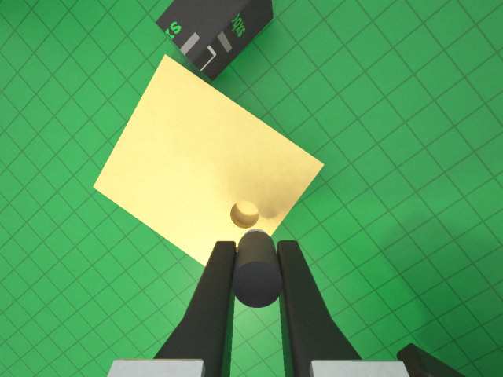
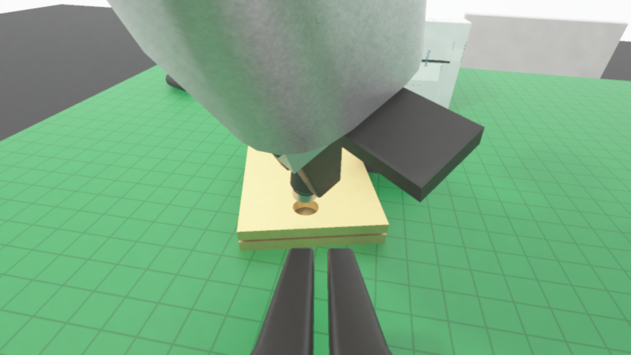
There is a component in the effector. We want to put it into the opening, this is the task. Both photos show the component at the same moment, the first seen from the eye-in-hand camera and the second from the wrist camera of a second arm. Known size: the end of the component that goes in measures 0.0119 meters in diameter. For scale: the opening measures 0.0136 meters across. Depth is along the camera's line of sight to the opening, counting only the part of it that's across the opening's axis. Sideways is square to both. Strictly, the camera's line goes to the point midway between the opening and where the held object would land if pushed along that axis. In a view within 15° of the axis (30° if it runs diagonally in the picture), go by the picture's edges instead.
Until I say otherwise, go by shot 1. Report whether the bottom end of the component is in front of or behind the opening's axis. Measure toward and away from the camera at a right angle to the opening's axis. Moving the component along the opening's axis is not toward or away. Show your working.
Shot 1: leading end at [256, 242], opening at [244, 214]
Shot 2: leading end at [304, 194], opening at [305, 207]
Let g be the gap along the axis, d the offset away from shot 1's camera, and s the offset to the right in shot 1
s ≈ 9.4 mm
In shot 1 it looks 7.2 mm out along the axis: 0.31 g + 0.94 d - 0.12 s = 7.2
In shot 2 it looks 5.8 mm out along the axis: 0.77 g - 0.19 d - 0.61 s = 5.8
Solving: g = 15.9 mm, d = 3.6 mm
=> Behind
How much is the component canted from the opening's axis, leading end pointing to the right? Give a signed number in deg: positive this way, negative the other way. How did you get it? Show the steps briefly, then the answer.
Leading end at [256, 242]
30 mm back along its center line: [257, 279]
If it were straight, that would be at [244, 279]
The difference has a component of 11.7 px to the right
At about 3.41 px/mm, that's 11.7 / 3.41 = 3.4 mm
Its rear end leans asin(3.4 / 30) = 7° that way, so its leading end points to the left
=> -7
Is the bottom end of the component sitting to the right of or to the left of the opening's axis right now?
Right
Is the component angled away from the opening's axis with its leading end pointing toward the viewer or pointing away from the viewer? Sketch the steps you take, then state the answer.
Leading end at [256, 242]
30 mm back along its center line: [257, 279]
If it were straight, that would be at [244, 279]
The difference has a component of 4.6 px toward the viewer
At about 3.1 px/mm, that's 4.6 / 3.1 = 1.5 mm
Its rear end leans asin(1.5 / 30) = 3° that way, so its leading end points away from the viewer
=> Away
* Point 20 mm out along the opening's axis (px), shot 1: [236, 228]
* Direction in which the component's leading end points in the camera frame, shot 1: [0.00, -0.15, 0.99]
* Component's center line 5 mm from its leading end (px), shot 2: [305, 186]
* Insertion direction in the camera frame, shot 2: [-0.03, 0.82, 0.57]
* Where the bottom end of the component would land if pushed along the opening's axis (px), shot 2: [304, 220]
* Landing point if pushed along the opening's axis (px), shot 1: [259, 229]
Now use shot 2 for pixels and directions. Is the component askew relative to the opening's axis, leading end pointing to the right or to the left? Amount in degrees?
5 degrees left
